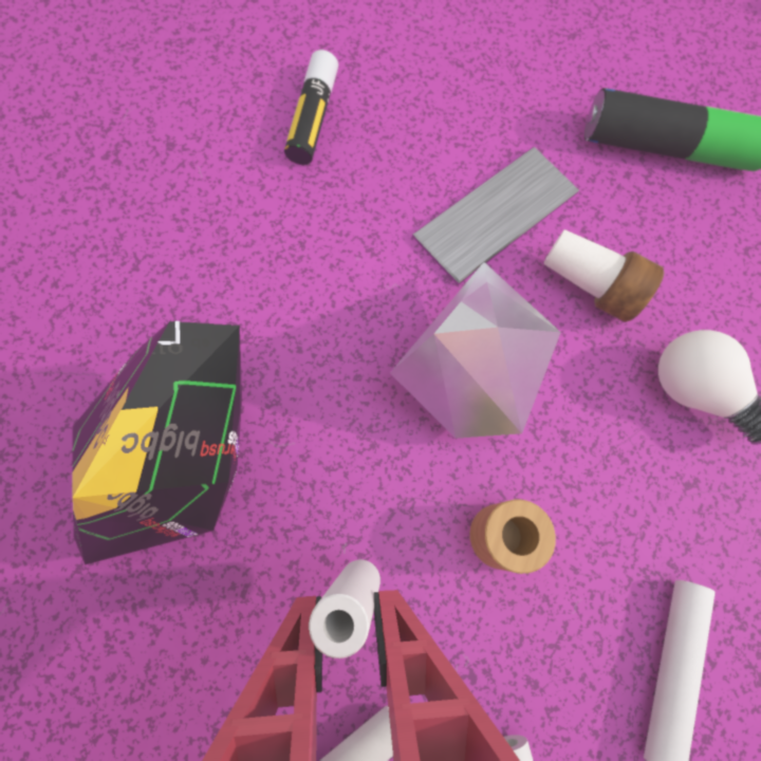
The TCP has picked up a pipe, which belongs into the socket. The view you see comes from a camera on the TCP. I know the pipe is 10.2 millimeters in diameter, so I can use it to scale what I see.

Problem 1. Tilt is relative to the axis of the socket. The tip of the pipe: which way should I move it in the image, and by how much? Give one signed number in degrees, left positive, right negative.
5°
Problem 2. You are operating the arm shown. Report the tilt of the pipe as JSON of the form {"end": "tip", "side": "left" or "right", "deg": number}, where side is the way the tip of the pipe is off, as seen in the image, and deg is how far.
{"end": "tip", "side": "right", "deg": 5}
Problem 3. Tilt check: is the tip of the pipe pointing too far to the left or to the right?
right
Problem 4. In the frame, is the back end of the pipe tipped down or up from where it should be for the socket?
down
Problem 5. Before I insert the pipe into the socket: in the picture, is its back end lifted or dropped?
Dropped
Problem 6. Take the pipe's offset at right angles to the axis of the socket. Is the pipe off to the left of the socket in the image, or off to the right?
It's off to the left.
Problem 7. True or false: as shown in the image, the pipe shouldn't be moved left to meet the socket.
True
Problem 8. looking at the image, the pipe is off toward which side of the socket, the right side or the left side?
the left side
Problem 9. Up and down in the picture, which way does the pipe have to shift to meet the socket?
Up
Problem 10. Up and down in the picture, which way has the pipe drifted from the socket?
Down
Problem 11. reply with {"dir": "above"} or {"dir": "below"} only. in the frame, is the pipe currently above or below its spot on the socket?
{"dir": "below"}
